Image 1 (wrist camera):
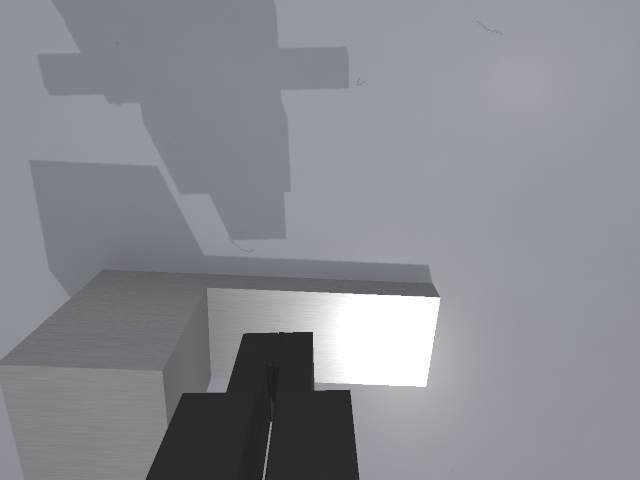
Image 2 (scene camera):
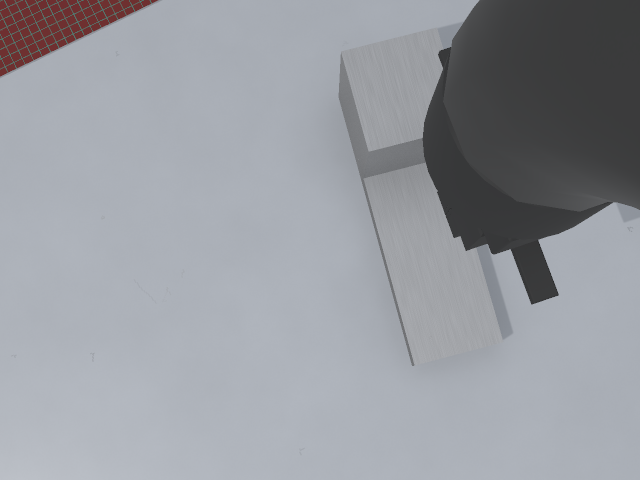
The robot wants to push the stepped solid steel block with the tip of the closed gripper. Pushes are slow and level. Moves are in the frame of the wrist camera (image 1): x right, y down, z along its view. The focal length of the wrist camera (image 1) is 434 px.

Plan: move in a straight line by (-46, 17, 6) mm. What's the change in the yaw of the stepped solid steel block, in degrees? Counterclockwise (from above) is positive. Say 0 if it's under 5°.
0
